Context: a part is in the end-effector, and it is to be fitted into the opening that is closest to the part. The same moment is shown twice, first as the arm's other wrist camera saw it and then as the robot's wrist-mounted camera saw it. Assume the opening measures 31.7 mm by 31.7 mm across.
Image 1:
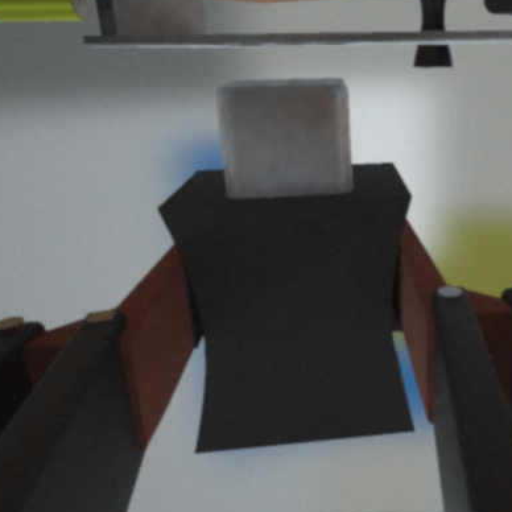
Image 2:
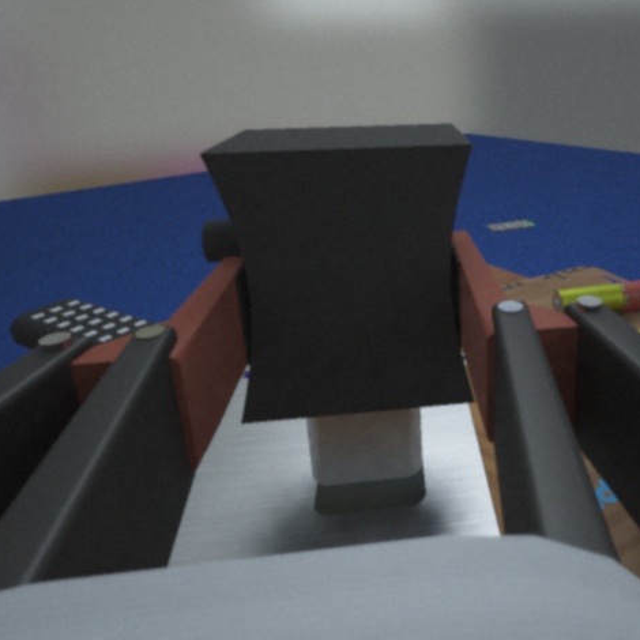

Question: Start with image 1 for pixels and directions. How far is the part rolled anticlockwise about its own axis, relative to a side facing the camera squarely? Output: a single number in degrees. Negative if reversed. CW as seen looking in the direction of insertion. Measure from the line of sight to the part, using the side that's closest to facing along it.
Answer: +4.3

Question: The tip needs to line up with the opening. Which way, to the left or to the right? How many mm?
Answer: 0 mm

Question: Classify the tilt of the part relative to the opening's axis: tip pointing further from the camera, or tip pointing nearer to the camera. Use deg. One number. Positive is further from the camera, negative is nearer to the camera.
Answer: 0.0
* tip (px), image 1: (285, 81)
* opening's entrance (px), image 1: (282, 45)
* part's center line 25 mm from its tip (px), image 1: (293, 178)
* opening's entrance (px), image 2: (371, 471)
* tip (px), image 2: (369, 446)
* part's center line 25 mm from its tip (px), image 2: (364, 372)
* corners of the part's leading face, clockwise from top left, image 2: (324, 421), (415, 413), (421, 475), (314, 486)
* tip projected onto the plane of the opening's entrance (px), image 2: (371, 471)
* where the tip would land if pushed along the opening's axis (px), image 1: (282, 45)
